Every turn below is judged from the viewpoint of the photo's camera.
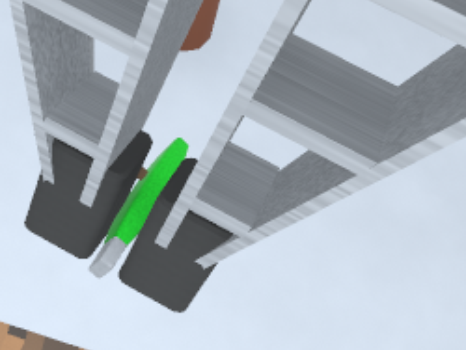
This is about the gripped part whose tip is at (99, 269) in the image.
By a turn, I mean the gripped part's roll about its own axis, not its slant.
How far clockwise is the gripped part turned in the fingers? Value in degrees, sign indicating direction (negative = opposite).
18
